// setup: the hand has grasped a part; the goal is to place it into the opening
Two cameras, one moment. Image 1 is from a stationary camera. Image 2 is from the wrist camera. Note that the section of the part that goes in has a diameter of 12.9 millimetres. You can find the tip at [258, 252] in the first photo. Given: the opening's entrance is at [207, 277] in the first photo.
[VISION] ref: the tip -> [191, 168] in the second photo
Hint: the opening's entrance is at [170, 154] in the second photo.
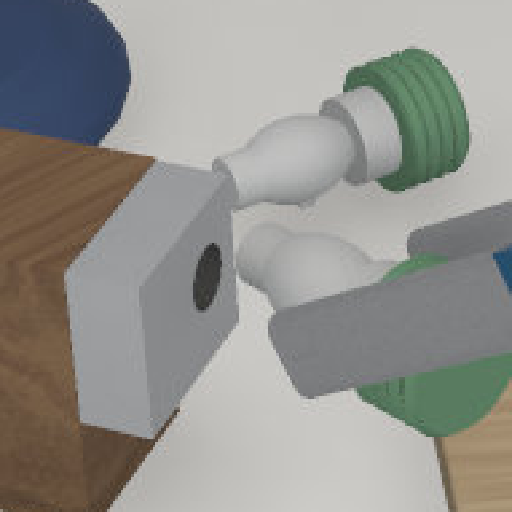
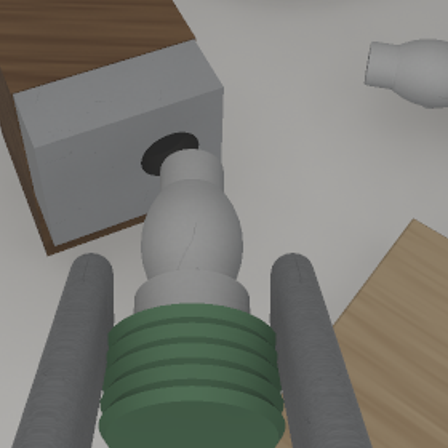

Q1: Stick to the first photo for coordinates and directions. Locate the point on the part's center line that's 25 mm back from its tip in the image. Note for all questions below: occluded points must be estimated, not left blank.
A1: [349, 300]

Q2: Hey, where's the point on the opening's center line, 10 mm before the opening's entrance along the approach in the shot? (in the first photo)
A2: [254, 287]

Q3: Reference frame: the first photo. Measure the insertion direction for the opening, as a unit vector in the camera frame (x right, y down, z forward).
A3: [-0.89, -0.16, 0.43]

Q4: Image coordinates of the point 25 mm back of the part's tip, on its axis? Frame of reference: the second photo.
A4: [191, 274]

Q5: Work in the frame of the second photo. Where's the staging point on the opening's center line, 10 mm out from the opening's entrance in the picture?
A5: [188, 188]

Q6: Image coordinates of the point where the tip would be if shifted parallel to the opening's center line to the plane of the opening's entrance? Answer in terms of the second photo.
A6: [170, 129]

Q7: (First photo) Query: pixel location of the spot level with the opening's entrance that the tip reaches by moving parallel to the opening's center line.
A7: [205, 241]

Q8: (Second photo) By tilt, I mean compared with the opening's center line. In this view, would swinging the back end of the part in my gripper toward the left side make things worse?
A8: Yes

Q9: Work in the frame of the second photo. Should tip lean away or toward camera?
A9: toward

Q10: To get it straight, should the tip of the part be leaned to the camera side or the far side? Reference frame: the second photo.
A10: Lean it 8.4° to the camera side.

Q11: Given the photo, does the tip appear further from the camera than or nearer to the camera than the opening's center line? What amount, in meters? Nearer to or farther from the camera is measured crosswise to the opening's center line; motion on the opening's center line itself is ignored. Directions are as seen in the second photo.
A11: 0.0079 m nearer

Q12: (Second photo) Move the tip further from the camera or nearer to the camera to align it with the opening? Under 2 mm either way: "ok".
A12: Further

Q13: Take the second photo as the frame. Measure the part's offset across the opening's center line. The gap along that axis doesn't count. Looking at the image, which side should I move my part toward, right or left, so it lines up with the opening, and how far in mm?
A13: Left, 2.7 mm

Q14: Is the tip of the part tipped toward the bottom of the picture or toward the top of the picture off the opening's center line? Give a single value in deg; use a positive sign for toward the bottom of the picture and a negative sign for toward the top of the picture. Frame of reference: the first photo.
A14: -12.7

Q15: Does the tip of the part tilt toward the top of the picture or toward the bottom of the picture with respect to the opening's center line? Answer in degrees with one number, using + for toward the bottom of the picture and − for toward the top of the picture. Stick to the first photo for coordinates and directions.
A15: -12.7

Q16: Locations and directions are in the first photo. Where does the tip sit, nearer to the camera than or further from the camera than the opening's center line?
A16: Nearer
